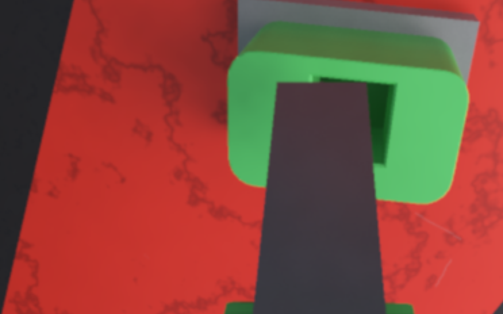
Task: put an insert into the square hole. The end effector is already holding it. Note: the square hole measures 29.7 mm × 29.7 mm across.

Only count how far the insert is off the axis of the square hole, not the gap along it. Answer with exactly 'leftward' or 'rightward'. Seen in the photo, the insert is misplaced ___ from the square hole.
leftward

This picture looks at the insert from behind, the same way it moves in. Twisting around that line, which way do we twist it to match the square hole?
Clockwise.

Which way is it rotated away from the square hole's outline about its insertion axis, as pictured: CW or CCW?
CCW

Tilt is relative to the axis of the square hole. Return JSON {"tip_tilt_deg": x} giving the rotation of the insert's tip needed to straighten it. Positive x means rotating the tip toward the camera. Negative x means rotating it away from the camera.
{"tip_tilt_deg": -12.2}

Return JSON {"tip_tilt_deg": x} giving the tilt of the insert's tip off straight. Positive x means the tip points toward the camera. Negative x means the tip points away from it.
{"tip_tilt_deg": 12.2}

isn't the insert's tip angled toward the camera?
yes

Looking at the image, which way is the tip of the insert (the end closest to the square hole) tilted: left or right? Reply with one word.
left

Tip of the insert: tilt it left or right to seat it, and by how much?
Right by 6.6°

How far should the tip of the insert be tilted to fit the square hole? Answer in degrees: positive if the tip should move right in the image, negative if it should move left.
+6.6°

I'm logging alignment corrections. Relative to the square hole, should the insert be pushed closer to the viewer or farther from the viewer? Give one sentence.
It should be pushed farther from the viewer.

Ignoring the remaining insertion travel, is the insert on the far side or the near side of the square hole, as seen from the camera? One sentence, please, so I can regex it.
It is on the near side.

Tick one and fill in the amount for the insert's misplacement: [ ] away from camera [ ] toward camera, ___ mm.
Toward camera, 6 mm
